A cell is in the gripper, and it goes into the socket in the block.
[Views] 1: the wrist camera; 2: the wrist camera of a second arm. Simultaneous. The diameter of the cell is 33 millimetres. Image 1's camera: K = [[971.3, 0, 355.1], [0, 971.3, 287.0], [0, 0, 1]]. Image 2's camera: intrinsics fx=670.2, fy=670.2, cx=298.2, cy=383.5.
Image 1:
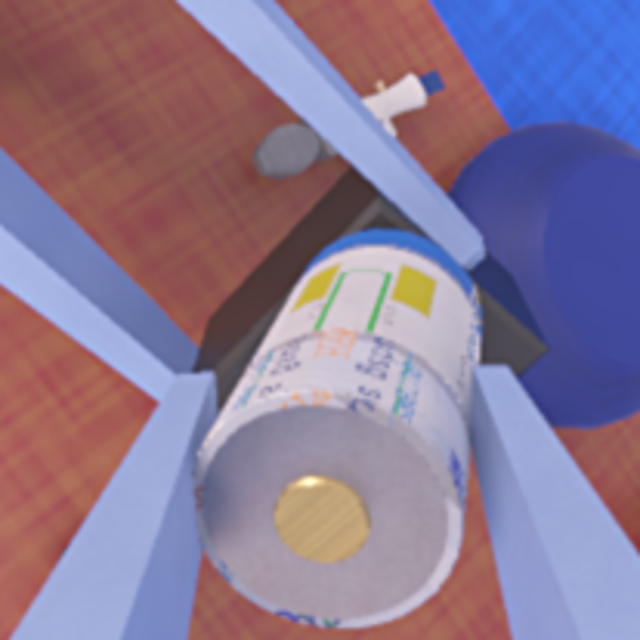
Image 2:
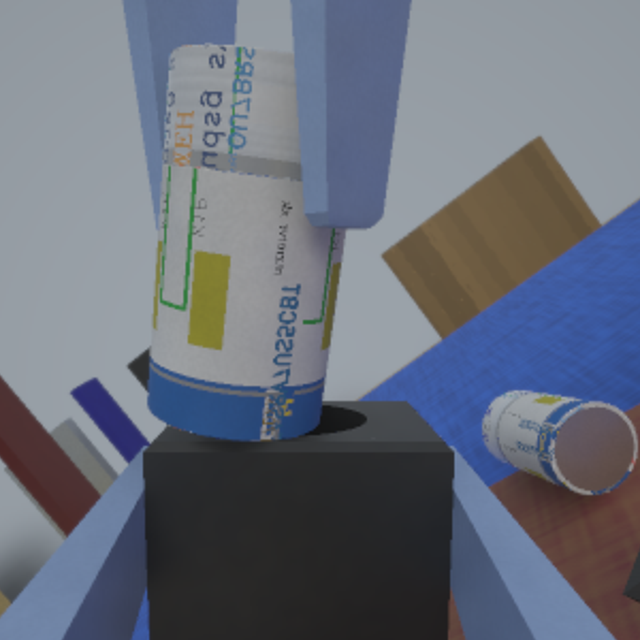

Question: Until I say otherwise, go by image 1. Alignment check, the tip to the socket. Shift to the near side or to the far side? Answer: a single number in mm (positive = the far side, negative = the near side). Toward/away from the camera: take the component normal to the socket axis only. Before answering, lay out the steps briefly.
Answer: Image 1: tip at [387, 318], socket at [380, 370]
Image 2: tip at [234, 410], socket at [282, 417]
Let g be the gap along the axis, d the offset away from image 1's camera, and s the offset to the right in image 1
s ≈ 2.3 mm
In image 1 it looks -8.9 mm out along the axis: 0.44 g + 0.9 d - 0.01 s = -8.9
In image 2 it looks 1.4 mm out along the axis: 0.98 g + 0.15 d + 0.13 s = 1.4
Solving: g = 2.8 mm, d = -11.3 mm
Answer: 11.3
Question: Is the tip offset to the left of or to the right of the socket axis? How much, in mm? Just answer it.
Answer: 2.3 mm right
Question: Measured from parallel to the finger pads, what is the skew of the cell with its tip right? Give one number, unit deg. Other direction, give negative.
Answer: 10
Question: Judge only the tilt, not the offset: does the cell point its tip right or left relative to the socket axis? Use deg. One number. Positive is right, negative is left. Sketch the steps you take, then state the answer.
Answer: Tip at [387, 318]
50 mm back along its center line: [338, 467]
If it were straight, that would be at [407, 469]
The difference has a component of 68.5 px left
At about 7.8 px/mm, that's 68.5 / 7.8 = 8.8 mm
Its tail end leans asin(8.8 / 50) = 10° that way, so its tip points right
Answer: 10
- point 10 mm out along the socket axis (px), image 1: [382, 395]
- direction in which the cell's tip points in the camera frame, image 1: [0.15, -0.36, 0.92]
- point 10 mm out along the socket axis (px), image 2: [282, 369]
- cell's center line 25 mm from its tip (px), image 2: [247, 281]
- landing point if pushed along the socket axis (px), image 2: [234, 424]
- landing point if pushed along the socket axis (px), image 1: [386, 312]
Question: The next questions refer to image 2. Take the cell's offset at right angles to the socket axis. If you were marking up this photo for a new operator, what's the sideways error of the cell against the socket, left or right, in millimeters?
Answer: Left, 9.5 mm
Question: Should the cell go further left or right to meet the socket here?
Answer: right
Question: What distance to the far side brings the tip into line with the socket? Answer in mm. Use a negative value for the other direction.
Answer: 6.5
